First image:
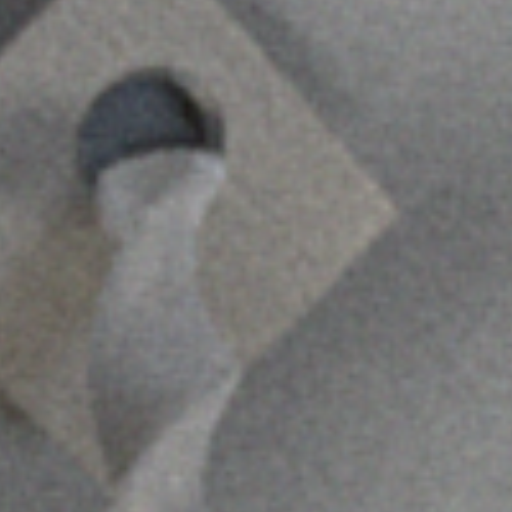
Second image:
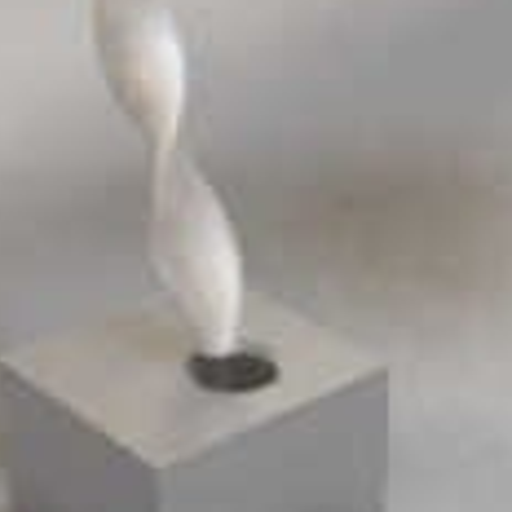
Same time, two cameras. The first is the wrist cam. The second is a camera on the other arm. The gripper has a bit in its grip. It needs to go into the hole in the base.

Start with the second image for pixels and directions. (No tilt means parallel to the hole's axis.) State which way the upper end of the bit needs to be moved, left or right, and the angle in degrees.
Right, 13 degrees

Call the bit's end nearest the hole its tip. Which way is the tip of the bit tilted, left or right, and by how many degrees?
Right, 13 degrees

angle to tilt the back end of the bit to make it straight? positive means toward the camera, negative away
+23°

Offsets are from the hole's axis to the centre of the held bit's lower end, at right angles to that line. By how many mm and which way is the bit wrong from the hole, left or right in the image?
2 mm left

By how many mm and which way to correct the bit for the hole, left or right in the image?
2 mm right

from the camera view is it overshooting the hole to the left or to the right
to the left
